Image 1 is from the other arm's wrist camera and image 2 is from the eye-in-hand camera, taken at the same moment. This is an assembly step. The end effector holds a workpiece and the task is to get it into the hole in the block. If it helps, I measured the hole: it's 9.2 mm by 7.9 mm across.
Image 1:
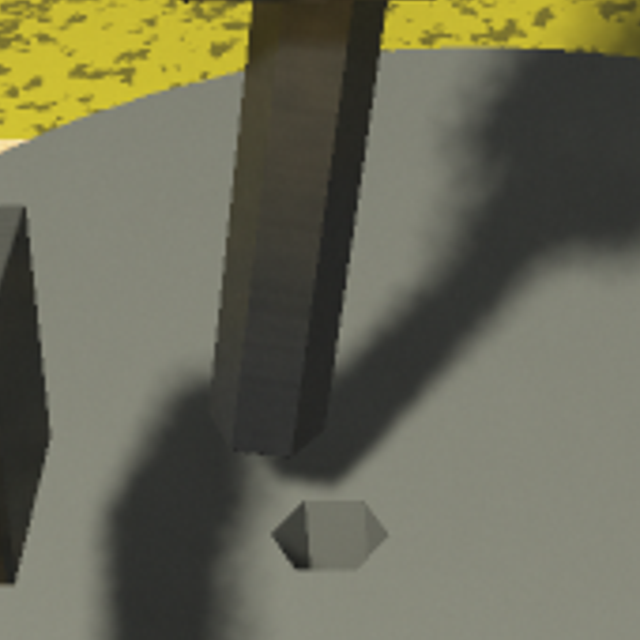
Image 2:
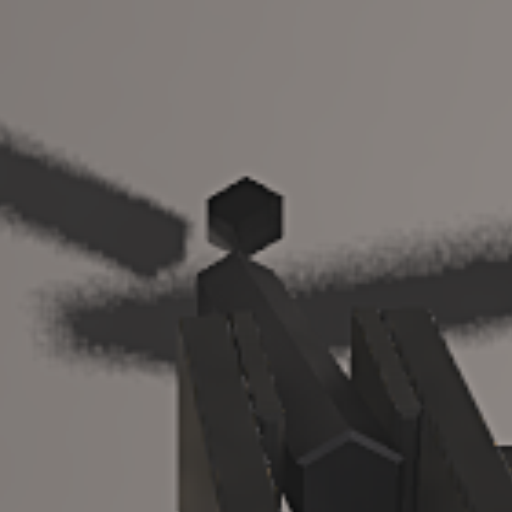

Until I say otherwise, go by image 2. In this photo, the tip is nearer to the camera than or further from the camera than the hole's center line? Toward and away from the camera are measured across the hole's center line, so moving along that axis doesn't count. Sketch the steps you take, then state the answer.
Image 2: tip at (234, 292), hole at (244, 218)
Image 1: tip at (265, 426), hole at (329, 534)
Let g be the gap along the axis, d the offset away from image 2's camera, and s the offset to the right in image 2
s ≈ -3.2 mm
In image 2 it looks 6.6 mm out along the axis: 0.36 g + 0.93 d + 0.02 s = 6.6
In image 1 it looks 8.4 mm out along the axis: 0.75 g - 0.1 d - 0.65 s = 8.4
Solving: g = 8.9 mm, d = 3.7 mm
Answer: Further
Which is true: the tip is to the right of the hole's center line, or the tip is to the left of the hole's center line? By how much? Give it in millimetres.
Left, 3.2 mm
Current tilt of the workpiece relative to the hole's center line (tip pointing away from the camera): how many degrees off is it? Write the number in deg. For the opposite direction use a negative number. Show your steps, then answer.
If it were straight, the workpiece would be seen about 23° from end-on
It's seen about 14° from end-on
Its tail end leans 23 - 14 = 9° nearer to the camera, so its tip points further from the camera
Answer: 9
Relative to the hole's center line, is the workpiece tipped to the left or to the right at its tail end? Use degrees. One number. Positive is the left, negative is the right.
-4
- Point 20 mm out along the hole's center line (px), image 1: (313, 324)
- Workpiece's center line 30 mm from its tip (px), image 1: (308, 89)
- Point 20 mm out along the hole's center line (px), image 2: (268, 291)
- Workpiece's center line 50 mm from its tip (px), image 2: (312, 426)
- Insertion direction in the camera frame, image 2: [0.03, -0.46, 0.89]
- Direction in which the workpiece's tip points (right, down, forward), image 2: [0.02, -0.30, 0.95]
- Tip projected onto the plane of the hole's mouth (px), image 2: (225, 260)
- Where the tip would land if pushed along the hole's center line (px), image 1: (274, 517)
